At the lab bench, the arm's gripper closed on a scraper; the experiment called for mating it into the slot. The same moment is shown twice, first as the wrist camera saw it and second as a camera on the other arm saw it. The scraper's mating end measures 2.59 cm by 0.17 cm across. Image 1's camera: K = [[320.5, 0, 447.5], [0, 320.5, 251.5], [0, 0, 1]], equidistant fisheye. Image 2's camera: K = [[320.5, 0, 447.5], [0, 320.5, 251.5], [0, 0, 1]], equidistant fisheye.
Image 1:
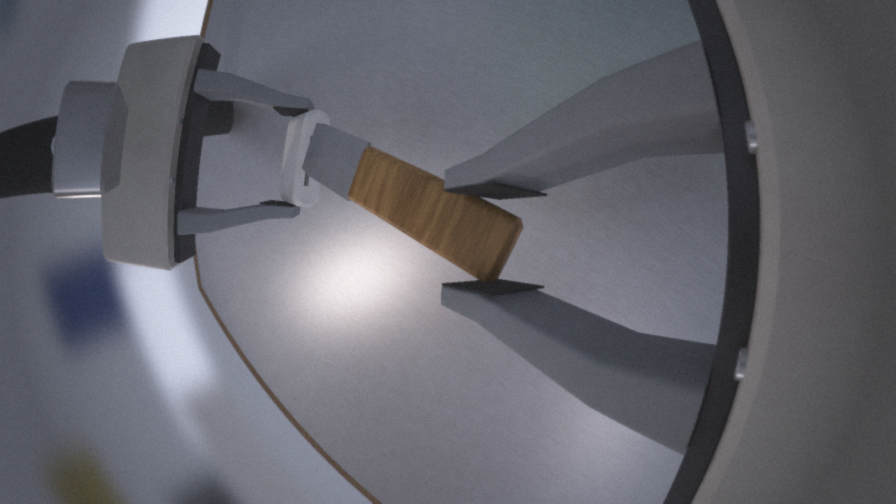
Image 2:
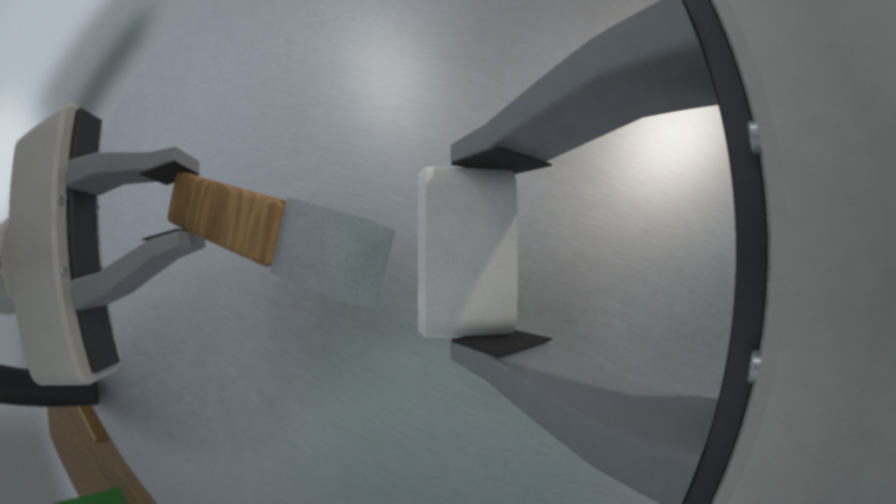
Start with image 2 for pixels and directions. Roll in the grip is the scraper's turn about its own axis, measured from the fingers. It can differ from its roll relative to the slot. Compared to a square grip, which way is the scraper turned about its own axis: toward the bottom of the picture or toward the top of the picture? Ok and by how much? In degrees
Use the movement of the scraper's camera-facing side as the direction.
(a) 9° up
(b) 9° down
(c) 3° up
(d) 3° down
c

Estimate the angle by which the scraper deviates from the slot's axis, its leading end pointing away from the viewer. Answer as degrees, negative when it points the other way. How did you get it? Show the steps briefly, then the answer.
If it were straight, the scraper would be seen about 95° from end-on
It's seen about 108° from end-on
Its tail end leans 108 - 95 = 13° away from the viewer, so its leading end points toward the viewer
So: -13

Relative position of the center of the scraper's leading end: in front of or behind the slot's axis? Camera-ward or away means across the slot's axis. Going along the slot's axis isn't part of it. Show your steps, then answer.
Image 2: leading end at (384, 270), slot at (418, 246)
Image 1: leading end at (309, 145), slot at (309, 160)
Let g be the gap along the axis, d the offset away from image 2's camera, and s the offset downward in image 2
s ≈ 6.9 mm
In image 2 it looks 9.7 mm out along the axis: 1.0 g + 0.01 d = 9.7
In image 1 it looks -0.2 mm out along the axis: 0.36 g + 0.93 d + 0.1 s = -0.2
Solving: g = 9.7 mm, d = -4.7 mm
So: in front

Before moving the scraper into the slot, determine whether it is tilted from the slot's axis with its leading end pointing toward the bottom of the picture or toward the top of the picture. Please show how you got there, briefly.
Leading end at (384, 270)
50 mm back along its center line: (258, 227)
If it were straight, that would be at (233, 268)
The difference has a component of 42.2 px toward the top of the picture
At about 3.01 px/mm, that's 42.2 / 3.01 = 14.0 mm
Its tail end leans asin(14.0 / 50) = 16° that way, so its leading end points toward the bottom of the picture
So: down

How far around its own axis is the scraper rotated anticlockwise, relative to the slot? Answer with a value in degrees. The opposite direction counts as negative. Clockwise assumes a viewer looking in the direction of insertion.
-3

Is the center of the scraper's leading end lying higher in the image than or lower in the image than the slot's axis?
lower

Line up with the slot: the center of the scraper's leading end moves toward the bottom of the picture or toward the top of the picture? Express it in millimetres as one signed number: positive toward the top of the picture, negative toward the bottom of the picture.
6.9

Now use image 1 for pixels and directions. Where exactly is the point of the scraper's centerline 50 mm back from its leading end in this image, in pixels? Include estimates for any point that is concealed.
(375, 180)

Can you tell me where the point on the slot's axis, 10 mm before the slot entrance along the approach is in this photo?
(316, 160)

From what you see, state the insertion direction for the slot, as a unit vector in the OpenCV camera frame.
[-0.72, -0.23, 0.66]

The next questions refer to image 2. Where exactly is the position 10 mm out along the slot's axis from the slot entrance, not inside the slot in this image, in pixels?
(385, 246)

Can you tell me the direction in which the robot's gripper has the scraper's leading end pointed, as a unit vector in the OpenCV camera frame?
[0.95, 0.28, -0.14]

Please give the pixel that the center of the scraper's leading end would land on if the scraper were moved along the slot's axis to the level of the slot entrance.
(418, 270)

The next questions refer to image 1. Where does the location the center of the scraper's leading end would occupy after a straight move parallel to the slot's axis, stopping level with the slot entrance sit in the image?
(302, 146)
